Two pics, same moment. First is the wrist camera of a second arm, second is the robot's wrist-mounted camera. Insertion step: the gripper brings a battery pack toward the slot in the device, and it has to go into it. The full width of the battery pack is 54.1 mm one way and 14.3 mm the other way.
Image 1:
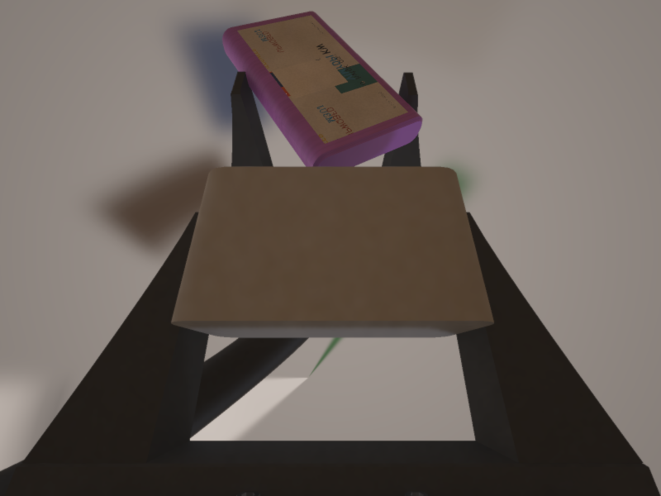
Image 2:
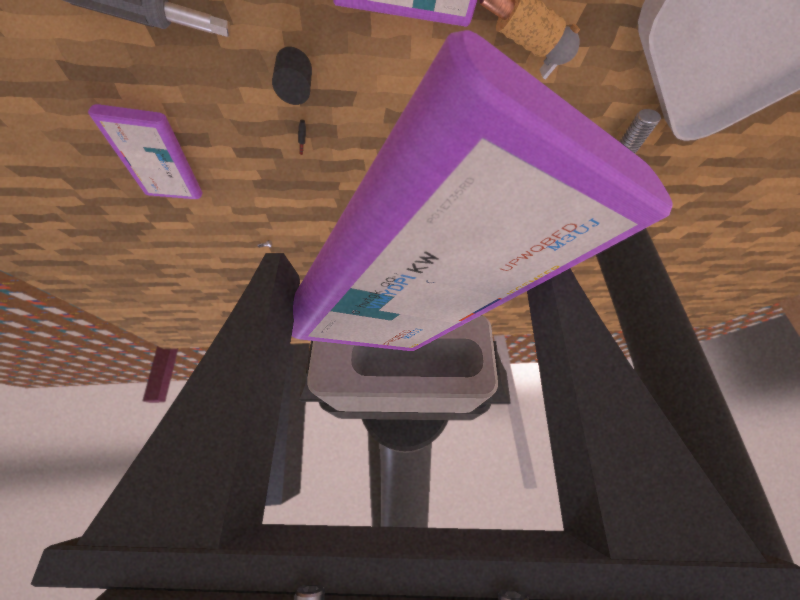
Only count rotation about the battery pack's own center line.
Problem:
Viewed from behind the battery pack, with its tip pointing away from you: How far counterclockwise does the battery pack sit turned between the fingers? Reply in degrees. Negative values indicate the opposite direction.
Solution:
+6

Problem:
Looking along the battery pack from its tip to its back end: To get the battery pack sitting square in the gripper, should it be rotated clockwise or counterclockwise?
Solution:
Counterclockwise

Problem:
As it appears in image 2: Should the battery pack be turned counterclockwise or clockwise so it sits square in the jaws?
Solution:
Clockwise
